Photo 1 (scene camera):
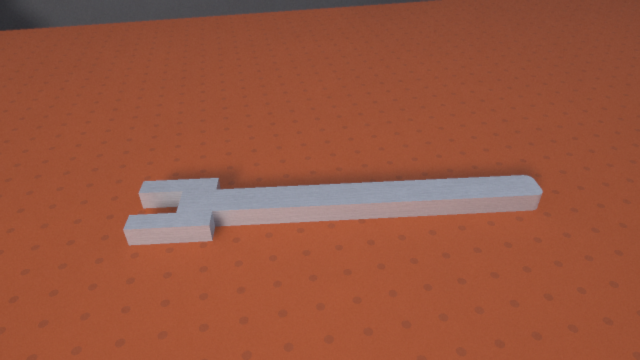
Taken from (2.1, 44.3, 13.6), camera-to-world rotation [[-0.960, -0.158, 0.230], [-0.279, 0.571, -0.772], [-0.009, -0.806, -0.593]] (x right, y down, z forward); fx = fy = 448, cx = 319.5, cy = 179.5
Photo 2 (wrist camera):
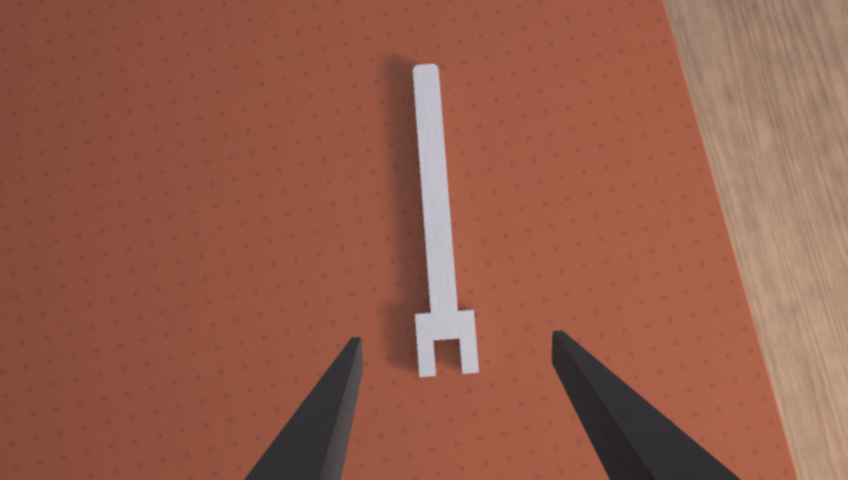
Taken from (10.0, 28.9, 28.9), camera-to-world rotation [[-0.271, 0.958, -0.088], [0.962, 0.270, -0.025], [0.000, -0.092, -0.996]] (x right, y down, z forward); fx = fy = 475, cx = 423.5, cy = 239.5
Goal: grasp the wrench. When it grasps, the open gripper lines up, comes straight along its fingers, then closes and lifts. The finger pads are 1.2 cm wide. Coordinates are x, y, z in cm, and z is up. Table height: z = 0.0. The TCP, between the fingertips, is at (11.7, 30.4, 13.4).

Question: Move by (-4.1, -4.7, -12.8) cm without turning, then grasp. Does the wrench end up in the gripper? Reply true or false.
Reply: false

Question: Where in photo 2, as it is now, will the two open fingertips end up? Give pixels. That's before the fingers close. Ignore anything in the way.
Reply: (333, 233) and (435, 230)

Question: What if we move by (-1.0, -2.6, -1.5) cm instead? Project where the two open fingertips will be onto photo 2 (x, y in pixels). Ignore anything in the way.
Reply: (305, 299) and (476, 293)
